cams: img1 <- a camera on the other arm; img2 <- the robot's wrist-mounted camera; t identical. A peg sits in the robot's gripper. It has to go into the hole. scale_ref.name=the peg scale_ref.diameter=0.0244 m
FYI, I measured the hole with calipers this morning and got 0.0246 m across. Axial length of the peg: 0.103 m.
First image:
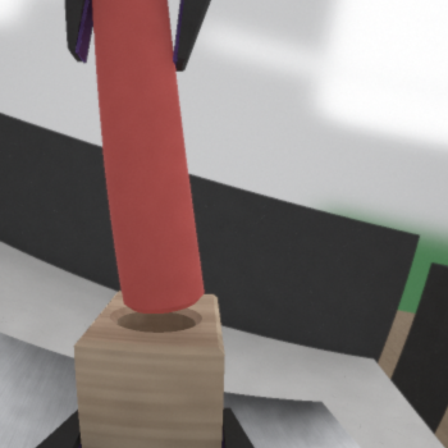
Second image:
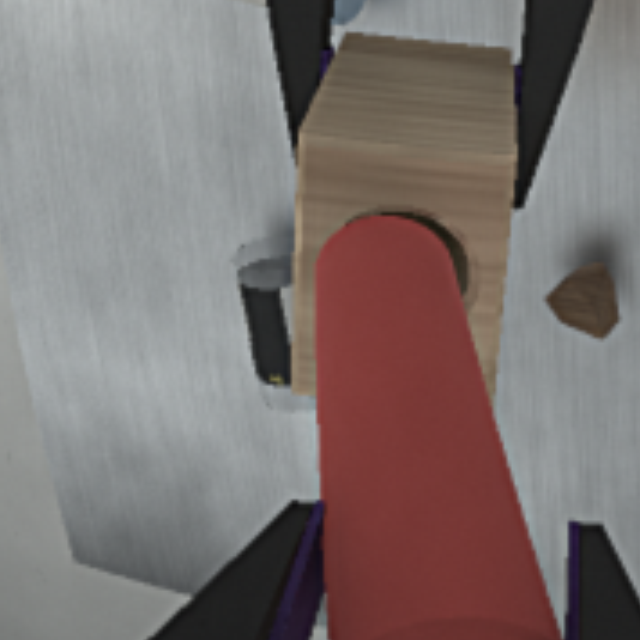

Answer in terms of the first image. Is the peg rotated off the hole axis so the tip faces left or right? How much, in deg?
right, 8°
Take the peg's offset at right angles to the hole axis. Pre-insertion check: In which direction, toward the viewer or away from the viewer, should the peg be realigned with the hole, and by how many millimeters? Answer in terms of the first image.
Away from the viewer, 3.7 mm
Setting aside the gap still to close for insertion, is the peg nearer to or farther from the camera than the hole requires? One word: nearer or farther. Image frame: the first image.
nearer
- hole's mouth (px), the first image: [156, 316]
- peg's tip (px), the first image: [164, 302]
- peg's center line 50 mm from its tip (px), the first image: [142, 138]
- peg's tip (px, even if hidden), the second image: [383, 272]
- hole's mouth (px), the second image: [401, 275]
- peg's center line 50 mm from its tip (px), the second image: [407, 431]
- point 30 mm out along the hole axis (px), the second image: [388, 361]
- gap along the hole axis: 5.9 mm
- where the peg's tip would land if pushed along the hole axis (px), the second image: [386, 257]
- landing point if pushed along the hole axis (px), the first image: [164, 320]
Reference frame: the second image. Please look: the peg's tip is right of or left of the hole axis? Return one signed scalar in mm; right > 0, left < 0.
-3.2
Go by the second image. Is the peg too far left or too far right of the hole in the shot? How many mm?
Left, 3.2 mm
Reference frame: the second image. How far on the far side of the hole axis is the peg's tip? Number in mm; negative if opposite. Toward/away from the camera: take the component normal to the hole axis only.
-3.2
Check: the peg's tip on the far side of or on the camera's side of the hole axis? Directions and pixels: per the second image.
camera's side
